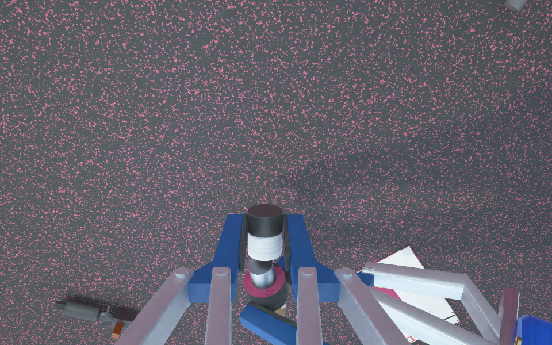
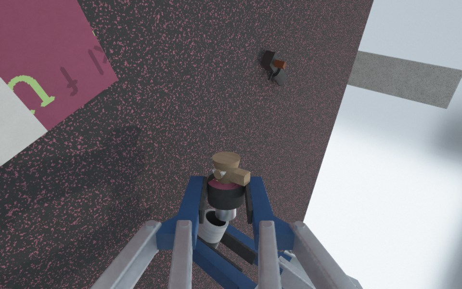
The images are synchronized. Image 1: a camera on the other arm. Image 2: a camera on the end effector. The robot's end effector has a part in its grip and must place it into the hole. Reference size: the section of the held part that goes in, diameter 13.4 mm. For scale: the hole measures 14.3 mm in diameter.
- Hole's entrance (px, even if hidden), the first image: [264, 251]
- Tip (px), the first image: [260, 264]
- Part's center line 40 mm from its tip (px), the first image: [272, 308]
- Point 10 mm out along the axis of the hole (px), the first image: [264, 268]
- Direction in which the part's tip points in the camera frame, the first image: [-0.15, -0.80, -0.58]
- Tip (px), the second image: [225, 215]
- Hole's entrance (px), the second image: [215, 218]
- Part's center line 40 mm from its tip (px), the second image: [226, 159]
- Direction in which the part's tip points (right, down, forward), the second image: [-0.02, 0.92, 0.39]
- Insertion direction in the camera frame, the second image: [-0.38, 0.84, 0.39]
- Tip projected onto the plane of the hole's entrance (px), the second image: [222, 220]
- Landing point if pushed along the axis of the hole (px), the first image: [260, 256]
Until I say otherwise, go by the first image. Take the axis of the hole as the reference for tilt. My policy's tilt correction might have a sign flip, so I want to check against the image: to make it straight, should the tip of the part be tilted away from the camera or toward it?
The tip should be tilted away from the camera.
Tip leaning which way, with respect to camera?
Toward the camera.
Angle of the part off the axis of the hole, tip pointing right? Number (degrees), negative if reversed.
-10.4
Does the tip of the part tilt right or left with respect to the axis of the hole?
Left
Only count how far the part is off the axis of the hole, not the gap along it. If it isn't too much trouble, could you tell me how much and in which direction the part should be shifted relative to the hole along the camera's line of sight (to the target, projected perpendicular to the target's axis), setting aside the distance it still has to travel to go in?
4.2 mm away from the camera
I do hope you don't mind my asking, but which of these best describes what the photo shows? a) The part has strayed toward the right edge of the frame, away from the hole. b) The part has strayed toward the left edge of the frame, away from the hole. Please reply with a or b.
b
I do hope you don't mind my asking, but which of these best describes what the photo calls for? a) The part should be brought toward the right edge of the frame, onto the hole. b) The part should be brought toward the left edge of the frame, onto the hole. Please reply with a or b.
a
